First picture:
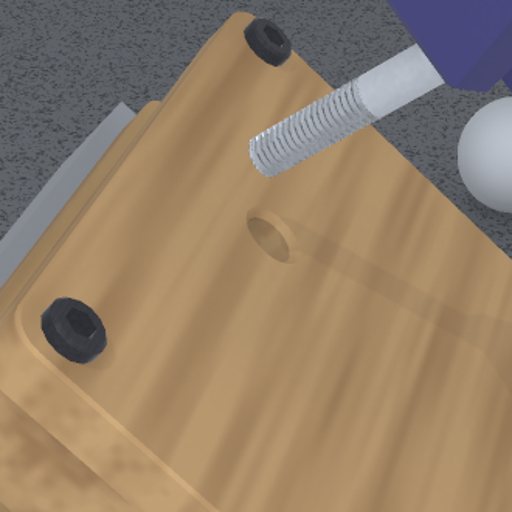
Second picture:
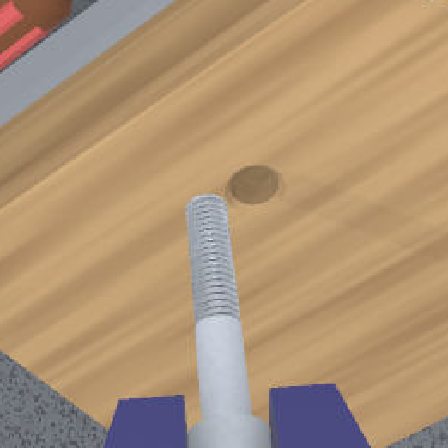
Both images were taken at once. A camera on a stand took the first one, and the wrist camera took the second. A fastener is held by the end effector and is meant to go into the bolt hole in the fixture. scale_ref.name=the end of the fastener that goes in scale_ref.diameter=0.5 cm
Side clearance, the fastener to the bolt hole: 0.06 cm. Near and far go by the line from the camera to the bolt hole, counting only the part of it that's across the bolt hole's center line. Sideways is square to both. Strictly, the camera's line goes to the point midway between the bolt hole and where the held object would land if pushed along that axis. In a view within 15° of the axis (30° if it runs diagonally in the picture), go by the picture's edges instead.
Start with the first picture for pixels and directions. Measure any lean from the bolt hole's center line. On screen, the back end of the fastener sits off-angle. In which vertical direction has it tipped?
Down
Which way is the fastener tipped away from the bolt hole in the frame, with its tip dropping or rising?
rising
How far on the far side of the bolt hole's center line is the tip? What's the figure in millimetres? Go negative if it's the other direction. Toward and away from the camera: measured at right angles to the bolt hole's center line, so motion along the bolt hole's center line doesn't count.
-4
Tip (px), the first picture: (262, 157)
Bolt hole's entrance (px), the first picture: (273, 235)
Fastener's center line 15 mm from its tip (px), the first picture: (369, 97)
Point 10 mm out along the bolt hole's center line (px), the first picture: (331, 181)
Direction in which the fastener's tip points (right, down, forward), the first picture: [-0.72, 0.33, 0.61]
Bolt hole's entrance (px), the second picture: (255, 190)
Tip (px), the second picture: (206, 205)
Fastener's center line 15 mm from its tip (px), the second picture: (217, 323)
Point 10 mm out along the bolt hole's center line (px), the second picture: (265, 243)
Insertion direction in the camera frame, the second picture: [-0.05, -0.49, 0.87]
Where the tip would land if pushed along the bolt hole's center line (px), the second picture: (202, 165)
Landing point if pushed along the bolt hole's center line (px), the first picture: (217, 201)
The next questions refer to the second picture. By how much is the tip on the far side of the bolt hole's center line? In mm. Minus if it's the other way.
-5
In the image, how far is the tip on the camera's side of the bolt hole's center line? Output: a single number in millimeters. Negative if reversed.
5
